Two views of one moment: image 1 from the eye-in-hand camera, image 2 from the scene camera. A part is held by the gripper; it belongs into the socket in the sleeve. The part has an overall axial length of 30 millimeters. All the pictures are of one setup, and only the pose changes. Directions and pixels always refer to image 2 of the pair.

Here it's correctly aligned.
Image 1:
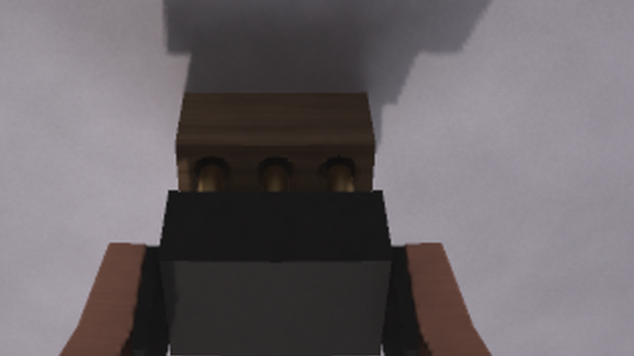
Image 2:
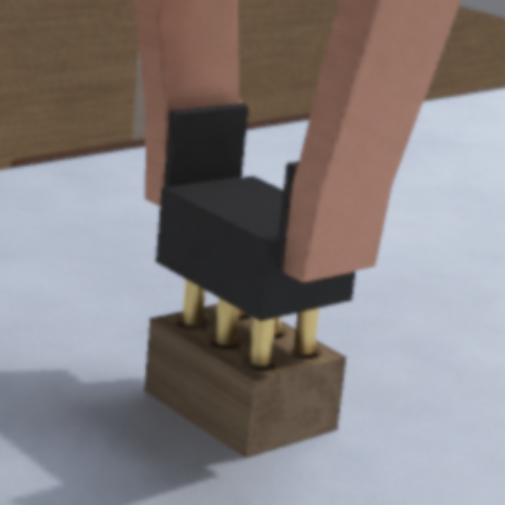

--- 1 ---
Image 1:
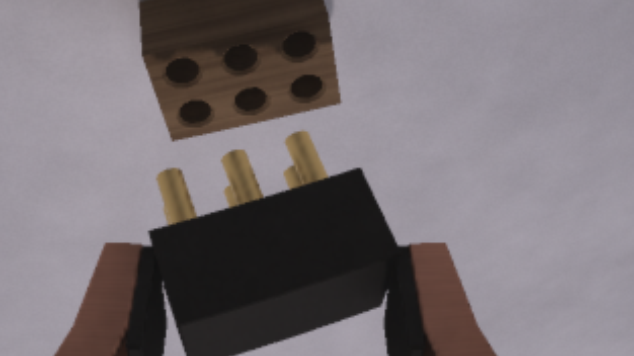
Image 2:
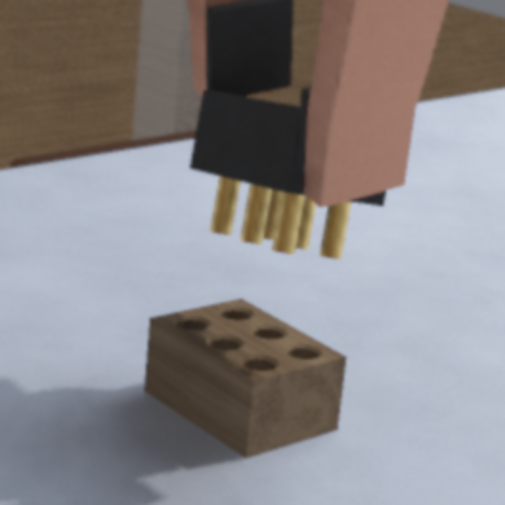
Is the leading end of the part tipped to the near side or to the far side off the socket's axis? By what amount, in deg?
15 degrees to the near side
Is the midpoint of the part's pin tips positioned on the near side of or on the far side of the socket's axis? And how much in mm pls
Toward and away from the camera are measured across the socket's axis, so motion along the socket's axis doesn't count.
4.2 mm to the near side
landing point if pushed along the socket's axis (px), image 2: (263, 346)

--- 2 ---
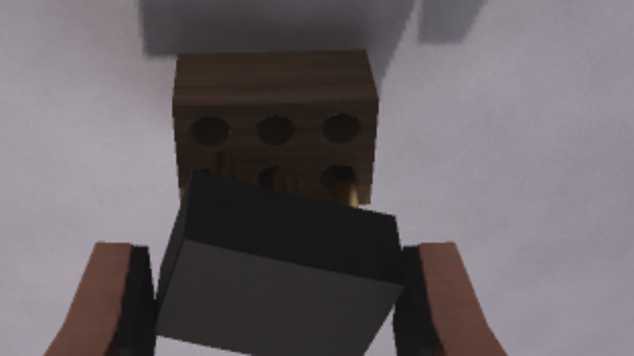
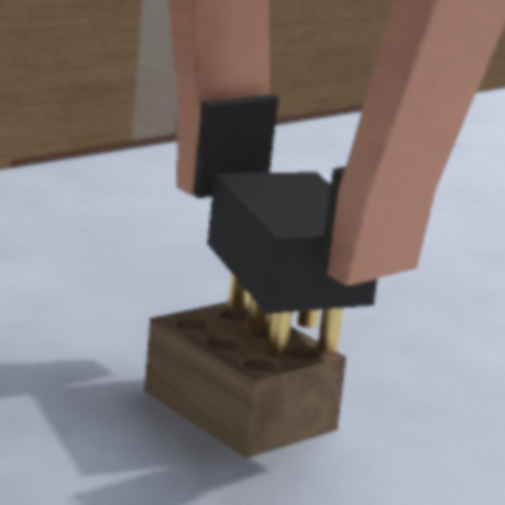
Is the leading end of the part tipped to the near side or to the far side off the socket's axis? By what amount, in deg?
3 degrees to the far side
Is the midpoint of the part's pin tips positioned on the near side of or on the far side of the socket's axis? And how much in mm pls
5.9 mm to the far side
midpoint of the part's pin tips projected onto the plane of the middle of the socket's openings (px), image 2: (281, 329)

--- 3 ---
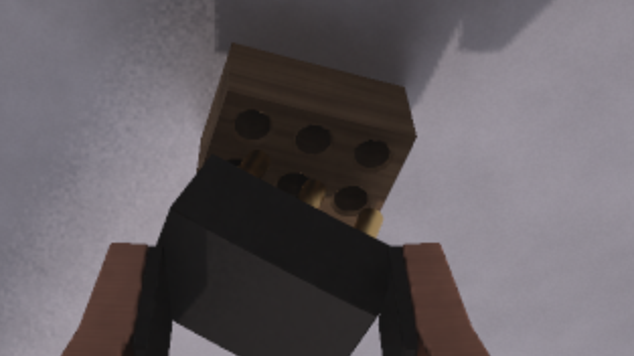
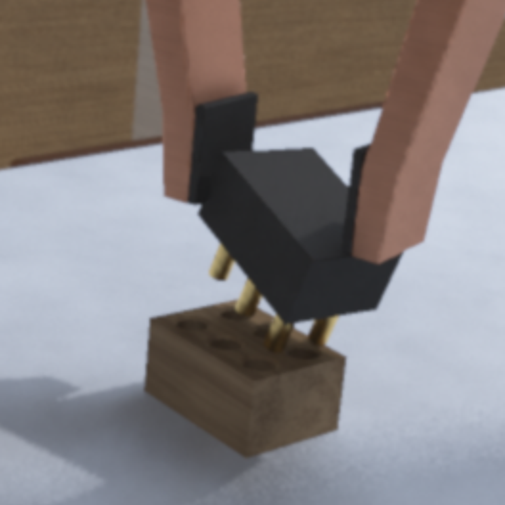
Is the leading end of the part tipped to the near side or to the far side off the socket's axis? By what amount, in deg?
15 degrees to the far side
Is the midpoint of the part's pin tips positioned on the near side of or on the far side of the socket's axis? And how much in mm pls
5.8 mm to the far side
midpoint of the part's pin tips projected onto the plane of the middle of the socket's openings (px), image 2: (265, 328)
